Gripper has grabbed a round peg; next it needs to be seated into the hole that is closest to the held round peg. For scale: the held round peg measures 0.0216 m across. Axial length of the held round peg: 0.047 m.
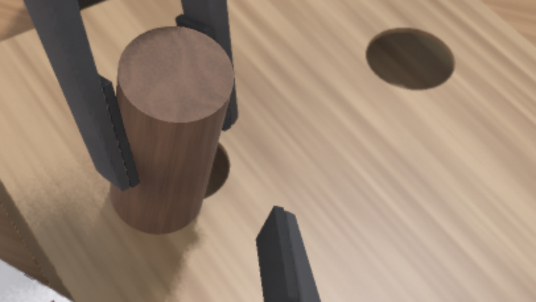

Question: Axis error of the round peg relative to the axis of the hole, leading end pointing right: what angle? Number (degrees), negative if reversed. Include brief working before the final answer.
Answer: Leading end at [156, 191]
30 mm back along its center line: [168, 122]
If it were straight, that would be at [155, 103]
The difference has a component of 13.0 px right
At about 4.96 px/mm, that's 13.0 / 4.96 = 2.6 mm
Its back end leans asin(2.6 / 30) = 5° that way, so its leading end points left
Answer: -5
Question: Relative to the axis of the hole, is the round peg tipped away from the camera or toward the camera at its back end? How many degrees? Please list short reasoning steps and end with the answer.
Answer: If it were straight, the round peg would be seen about 37° from end-on
It's seen about 28° from end-on
Its back end leans 37 - 28 = 9° toward the camera, so its leading end points away from the camera
Answer: toward, 9 degrees
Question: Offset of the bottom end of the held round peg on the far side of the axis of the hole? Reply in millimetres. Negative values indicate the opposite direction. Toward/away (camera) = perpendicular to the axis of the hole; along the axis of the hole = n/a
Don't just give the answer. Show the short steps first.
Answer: Leading end at [156, 191], hole at [181, 164]
Gap along the axis ≈ 2.1 mm
Pushed straight in, it lands at [156, 197]
Its miss has a component of 33.0 px toward the camera
Scale that way ≈ 3.38 px/mm
Offset = 33.0 / 3.38 = 9.8 mm
Answer: -9.8
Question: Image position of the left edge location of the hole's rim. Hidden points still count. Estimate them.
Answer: [132, 164]
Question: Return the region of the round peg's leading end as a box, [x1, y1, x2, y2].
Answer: [110, 151, 203, 234]
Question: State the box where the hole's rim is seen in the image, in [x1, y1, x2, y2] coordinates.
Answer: [133, 127, 229, 203]
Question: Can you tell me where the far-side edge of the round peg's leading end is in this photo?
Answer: [157, 151]
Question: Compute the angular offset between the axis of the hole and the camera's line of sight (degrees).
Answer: 39 degrees
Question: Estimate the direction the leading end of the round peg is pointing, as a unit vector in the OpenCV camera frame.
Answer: [-0.09, 0.47, 0.88]
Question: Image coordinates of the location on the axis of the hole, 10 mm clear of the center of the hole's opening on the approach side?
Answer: [181, 137]
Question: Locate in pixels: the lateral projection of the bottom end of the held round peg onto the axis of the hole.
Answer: [181, 158]
